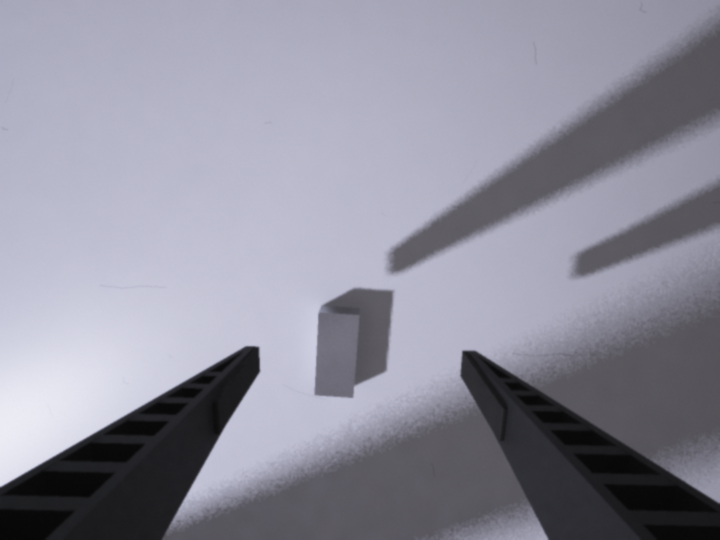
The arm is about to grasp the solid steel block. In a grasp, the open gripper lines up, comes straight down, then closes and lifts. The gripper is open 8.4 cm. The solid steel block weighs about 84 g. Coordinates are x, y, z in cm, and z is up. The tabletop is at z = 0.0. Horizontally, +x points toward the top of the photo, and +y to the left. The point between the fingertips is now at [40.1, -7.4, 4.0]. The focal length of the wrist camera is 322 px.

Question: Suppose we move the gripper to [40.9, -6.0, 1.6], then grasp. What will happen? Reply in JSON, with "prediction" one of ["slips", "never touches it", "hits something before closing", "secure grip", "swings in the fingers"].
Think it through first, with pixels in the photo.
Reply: Open fingertips: [245, 323] and [418, 326]
Their height above the table: 1.6 cm
Way in: clear.
Between the pads: nothing. They close 0.5 cm short of it.
Answer: {"prediction": "never touches it"}

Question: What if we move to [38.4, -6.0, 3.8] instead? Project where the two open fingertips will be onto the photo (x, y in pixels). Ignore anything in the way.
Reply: [232, 393] and [426, 397]

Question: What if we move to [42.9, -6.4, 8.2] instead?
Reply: [169, 336] and [476, 342]

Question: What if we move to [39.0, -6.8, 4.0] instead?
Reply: [248, 382] and [446, 387]

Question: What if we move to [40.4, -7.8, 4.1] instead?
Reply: [269, 353] and [473, 357]

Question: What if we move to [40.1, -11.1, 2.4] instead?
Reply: [350, 344] and [532, 348]

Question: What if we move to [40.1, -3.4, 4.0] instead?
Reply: [165, 358] and [364, 362]
